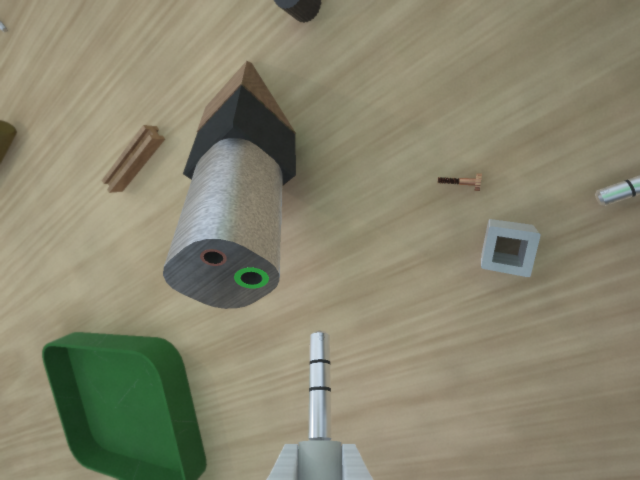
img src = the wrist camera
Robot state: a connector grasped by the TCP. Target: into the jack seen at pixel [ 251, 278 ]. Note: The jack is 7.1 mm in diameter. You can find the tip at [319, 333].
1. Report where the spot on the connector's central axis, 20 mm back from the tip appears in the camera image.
[319, 401]
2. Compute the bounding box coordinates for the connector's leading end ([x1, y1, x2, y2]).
[312, 330, 327, 335]
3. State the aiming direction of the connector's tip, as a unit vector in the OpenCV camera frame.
[0.00, -0.82, 0.57]
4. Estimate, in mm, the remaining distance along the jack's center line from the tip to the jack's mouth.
16.8 mm
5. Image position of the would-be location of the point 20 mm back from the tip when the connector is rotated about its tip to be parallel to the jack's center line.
[324, 398]
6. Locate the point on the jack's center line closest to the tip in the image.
[247, 323]
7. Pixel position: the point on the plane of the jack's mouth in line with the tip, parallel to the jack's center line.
[317, 289]
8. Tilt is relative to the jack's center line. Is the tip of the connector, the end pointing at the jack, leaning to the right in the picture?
Yes
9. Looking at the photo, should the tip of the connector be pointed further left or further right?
It should be pointed further left.
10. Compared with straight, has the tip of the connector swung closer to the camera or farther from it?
closer
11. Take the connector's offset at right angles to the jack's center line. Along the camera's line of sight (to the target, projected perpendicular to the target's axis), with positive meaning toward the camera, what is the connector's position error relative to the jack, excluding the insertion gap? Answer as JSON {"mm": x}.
{"mm": -6.2}
